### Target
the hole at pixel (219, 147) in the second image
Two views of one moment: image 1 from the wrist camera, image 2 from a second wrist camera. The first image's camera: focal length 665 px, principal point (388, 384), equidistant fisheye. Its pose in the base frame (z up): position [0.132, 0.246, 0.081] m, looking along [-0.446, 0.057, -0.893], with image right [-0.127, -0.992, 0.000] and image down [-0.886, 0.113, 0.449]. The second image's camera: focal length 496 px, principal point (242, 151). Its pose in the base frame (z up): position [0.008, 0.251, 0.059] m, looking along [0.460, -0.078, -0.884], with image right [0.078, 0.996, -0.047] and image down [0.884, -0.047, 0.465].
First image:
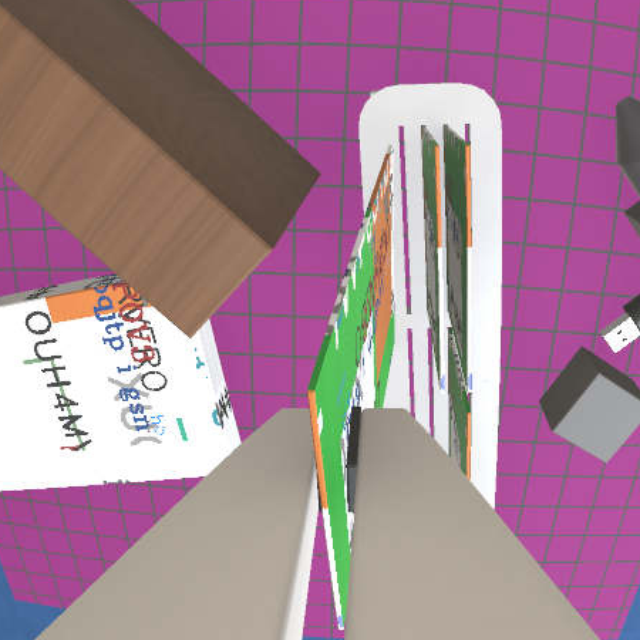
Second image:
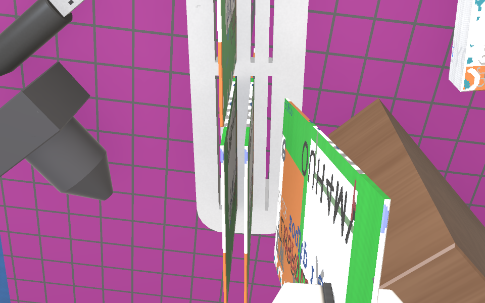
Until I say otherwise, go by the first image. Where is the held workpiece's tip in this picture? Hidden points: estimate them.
(392, 249)
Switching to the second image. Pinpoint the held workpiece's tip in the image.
(280, 182)
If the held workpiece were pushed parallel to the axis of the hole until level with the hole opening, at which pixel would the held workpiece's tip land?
(278, 146)
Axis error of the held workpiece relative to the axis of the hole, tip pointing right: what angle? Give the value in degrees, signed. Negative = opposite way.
-6.2
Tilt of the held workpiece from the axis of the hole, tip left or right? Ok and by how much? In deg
left, 6.2 degrees
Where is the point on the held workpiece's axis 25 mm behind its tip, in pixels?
(294, 212)
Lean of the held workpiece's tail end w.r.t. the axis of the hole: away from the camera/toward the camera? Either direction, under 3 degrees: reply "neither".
toward
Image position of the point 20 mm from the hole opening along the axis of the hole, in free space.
(213, 175)
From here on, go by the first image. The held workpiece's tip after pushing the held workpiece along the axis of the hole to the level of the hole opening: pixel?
(391, 226)
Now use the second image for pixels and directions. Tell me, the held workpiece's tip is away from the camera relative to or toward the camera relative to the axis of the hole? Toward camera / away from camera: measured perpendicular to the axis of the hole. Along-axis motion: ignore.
toward
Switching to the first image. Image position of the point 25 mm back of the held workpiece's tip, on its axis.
(379, 304)
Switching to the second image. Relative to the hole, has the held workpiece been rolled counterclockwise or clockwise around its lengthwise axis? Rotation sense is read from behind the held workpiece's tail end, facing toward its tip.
clockwise
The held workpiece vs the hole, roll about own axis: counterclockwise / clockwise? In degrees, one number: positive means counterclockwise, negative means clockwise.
-2.8
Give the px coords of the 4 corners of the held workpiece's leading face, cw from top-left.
(284, 102), (287, 102), (276, 256), (273, 256)
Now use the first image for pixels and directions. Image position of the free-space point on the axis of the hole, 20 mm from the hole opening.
(478, 238)
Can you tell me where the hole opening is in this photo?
(469, 220)
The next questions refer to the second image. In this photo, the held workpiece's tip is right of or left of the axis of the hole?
right
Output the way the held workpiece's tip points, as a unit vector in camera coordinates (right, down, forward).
[-0.08, -0.26, 0.96]
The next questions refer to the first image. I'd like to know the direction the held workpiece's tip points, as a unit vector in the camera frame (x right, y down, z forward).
[0.11, -0.63, 0.77]
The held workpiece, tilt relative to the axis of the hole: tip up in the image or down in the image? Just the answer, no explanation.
up
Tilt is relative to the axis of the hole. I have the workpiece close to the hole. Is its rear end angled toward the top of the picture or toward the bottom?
Bottom
